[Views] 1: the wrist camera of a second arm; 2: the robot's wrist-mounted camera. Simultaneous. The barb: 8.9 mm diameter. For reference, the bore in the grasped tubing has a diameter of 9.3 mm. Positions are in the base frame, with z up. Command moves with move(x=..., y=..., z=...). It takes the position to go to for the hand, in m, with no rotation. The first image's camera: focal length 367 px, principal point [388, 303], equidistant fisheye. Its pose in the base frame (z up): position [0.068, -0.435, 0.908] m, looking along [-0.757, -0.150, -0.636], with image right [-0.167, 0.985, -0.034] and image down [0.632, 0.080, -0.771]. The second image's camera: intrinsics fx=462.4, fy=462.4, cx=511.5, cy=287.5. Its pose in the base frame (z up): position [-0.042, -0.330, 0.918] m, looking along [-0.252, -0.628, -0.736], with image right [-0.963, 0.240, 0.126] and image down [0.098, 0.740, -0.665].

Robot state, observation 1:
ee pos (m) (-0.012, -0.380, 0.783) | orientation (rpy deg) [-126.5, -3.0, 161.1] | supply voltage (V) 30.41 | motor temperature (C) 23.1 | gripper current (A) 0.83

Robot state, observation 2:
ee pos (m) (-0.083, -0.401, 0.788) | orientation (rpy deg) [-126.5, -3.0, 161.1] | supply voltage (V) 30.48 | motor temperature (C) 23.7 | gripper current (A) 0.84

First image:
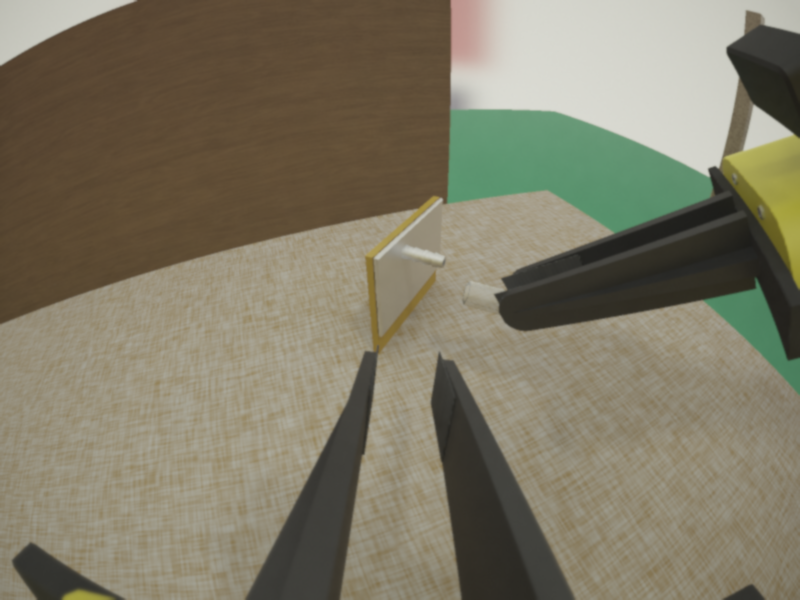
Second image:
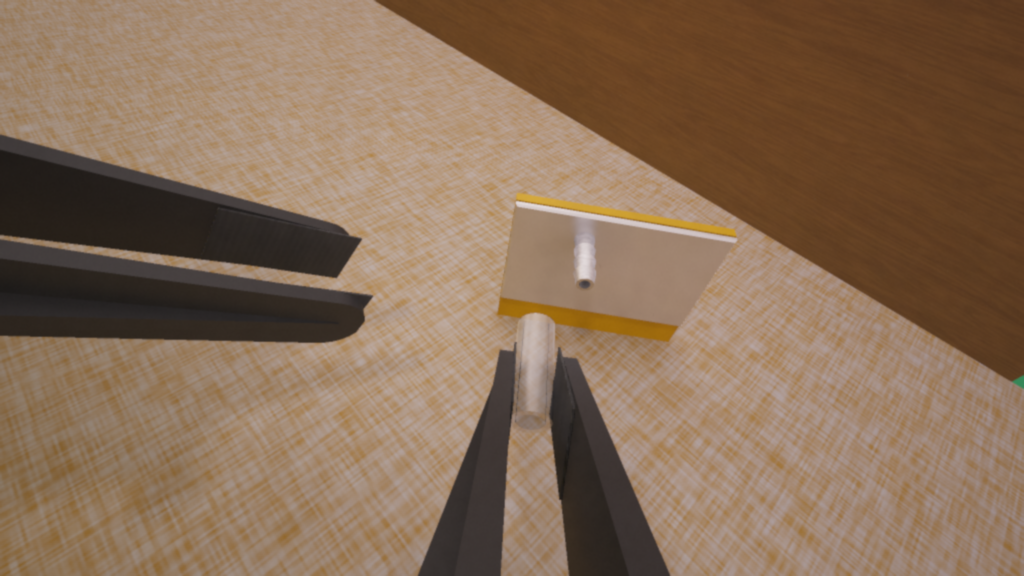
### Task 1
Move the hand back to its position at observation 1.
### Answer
move(x=-0.012, y=-0.380, z=0.783)
